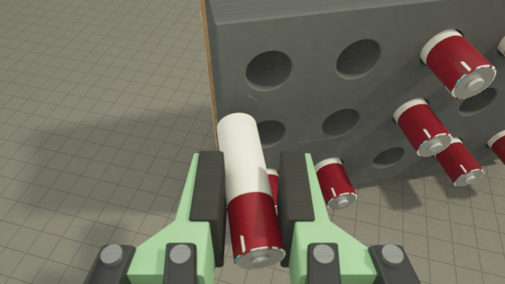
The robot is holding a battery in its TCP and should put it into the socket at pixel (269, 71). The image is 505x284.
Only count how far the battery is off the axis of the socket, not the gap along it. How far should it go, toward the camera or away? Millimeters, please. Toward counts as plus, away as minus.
+15.0 mm

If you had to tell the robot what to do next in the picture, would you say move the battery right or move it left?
I'd say move it right.

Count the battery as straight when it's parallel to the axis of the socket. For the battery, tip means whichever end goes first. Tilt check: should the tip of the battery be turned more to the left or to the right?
left

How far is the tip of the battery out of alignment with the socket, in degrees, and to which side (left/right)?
2 degrees, right

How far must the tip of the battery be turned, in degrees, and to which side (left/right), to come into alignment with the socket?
2 degrees, left
